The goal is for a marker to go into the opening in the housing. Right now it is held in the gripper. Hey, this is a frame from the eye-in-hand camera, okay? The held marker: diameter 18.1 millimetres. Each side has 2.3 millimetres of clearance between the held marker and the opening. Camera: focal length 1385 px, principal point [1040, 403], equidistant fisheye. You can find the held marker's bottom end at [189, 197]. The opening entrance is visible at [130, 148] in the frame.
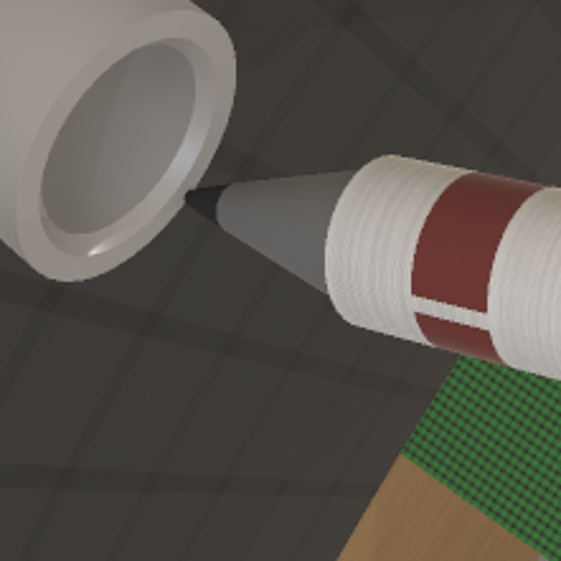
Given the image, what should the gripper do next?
Swing the marker's rear end 16.4° toward the bottom of the picture and 15.9° further from the camera, pivoting on its leading end. Shift the marker 15.5 mm nearer to the camera. Then slide it straight in.
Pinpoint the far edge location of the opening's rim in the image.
[173, 182]
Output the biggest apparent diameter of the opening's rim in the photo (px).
215
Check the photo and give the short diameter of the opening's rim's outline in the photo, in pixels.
114
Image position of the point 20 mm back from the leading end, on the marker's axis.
[313, 226]
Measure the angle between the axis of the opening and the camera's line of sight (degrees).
55.7
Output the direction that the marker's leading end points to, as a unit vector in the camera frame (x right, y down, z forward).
[-0.96, -0.23, 0.15]
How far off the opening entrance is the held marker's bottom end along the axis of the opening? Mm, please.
0.5 mm
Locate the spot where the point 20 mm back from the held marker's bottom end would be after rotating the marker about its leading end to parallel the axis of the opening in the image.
[309, 289]
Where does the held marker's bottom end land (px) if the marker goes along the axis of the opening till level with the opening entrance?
[186, 195]
